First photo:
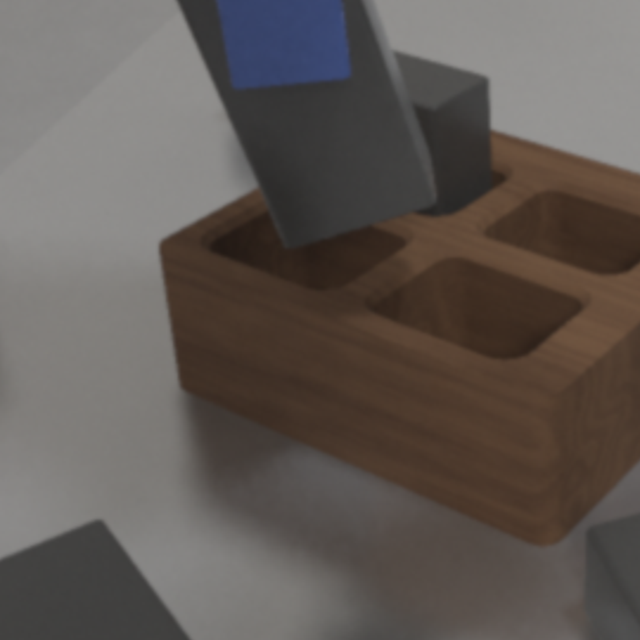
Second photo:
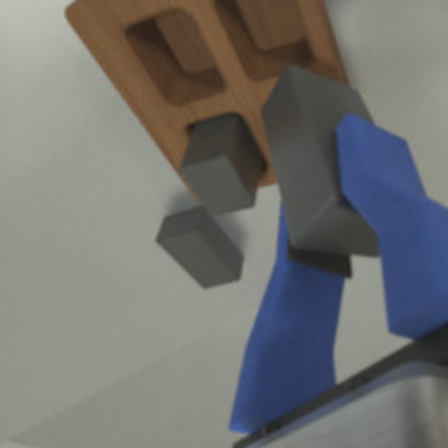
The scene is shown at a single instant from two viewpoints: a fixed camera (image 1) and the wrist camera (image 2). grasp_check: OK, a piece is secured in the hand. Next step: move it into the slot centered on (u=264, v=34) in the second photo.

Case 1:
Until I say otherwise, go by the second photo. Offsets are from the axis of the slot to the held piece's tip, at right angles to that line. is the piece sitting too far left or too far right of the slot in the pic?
too far right
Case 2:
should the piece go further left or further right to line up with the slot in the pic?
further left
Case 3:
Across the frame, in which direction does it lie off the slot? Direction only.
right
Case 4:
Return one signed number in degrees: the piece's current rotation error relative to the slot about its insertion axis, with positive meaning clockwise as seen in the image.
-42
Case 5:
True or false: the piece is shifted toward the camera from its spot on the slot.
False
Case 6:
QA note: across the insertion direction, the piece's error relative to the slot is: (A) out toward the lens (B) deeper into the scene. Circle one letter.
B
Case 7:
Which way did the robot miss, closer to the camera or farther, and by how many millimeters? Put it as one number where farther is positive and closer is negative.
+14 mm
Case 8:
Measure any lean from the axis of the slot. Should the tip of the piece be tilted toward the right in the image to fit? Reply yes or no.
yes
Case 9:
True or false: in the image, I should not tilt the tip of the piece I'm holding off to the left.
True
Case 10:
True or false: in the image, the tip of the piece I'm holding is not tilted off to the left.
False
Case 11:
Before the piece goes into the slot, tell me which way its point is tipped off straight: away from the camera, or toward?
Toward
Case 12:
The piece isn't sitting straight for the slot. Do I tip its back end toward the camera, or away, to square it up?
Toward
